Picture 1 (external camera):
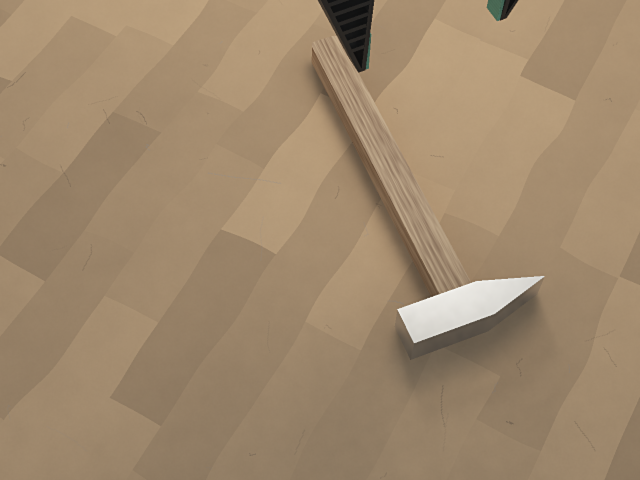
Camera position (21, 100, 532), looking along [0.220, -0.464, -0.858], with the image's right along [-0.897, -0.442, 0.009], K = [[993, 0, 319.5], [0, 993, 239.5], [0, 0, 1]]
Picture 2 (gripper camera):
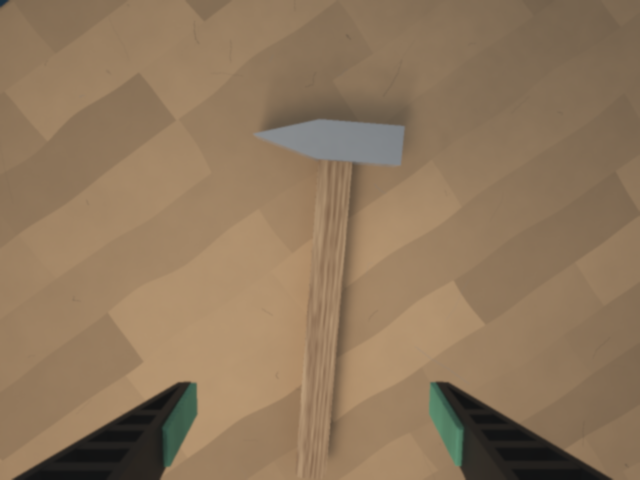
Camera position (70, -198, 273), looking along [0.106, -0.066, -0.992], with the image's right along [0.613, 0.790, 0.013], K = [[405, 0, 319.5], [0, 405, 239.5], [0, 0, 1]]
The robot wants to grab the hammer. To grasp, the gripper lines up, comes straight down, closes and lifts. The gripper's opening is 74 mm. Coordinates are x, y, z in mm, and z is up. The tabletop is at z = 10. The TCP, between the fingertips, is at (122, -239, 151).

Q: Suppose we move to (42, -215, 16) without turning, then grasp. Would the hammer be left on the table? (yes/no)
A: yes

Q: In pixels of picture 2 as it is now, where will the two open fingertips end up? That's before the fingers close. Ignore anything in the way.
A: (206, 170) and (325, 170)

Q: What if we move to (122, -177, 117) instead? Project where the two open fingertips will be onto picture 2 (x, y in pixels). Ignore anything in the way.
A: (343, 262) and (531, 262)

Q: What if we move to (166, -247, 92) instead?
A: (280, 412) and (434, 412)
